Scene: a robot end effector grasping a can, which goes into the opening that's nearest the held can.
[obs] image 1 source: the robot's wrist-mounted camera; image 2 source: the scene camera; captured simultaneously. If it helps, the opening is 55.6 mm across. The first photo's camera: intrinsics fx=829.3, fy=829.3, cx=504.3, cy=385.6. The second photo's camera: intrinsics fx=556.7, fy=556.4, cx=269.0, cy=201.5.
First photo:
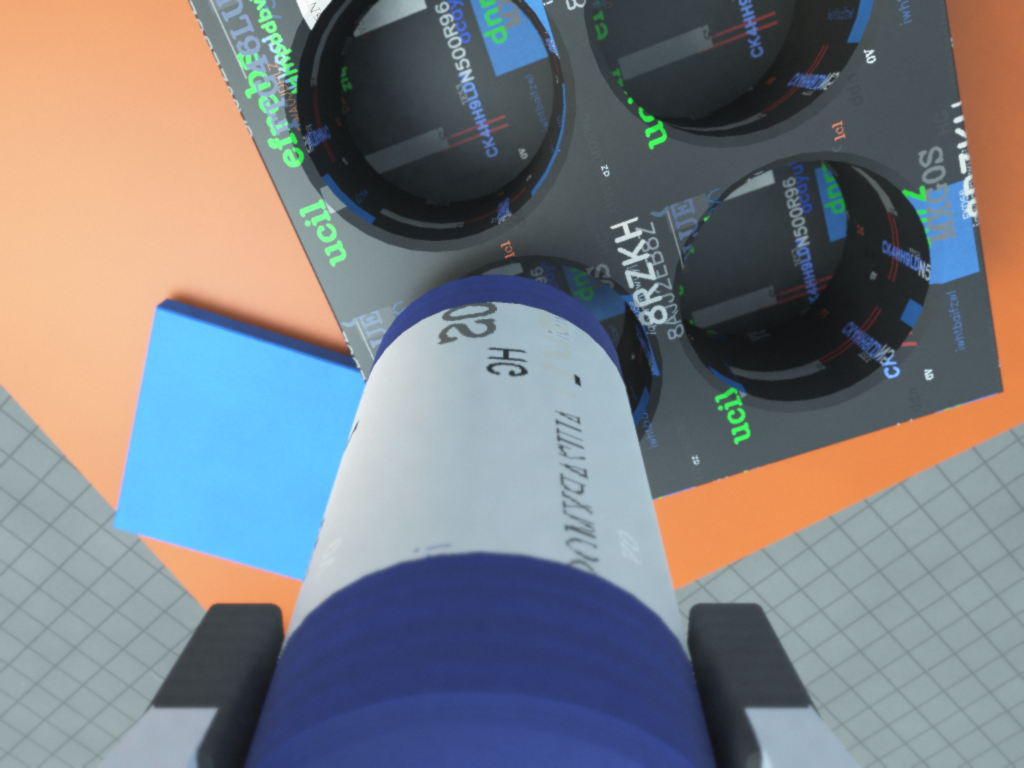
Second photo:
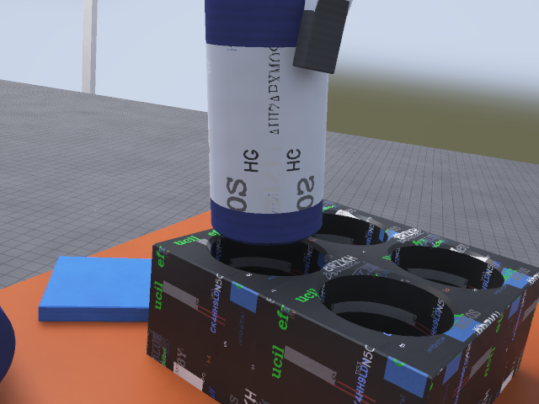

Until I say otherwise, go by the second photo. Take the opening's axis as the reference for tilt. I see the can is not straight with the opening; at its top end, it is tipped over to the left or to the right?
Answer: It is tipped to the left.
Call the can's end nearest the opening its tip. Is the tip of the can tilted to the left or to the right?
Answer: The tip is tilted to the right.
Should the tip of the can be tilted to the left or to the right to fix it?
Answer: The tip should be tilted to the left.
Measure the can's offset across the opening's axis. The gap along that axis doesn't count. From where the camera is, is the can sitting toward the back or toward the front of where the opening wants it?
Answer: back
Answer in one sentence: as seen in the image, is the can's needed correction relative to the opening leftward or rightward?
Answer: Its needed correction is rightward.
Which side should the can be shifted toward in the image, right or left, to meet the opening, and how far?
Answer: Right, 2.3 mm
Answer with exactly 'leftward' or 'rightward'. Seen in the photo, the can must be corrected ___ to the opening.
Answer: rightward
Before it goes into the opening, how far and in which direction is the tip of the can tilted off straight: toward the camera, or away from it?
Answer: 3° away from the camera
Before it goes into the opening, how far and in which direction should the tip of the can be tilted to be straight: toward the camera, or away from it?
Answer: 3° toward the camera
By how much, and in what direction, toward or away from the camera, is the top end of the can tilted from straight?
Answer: 3° toward the camera
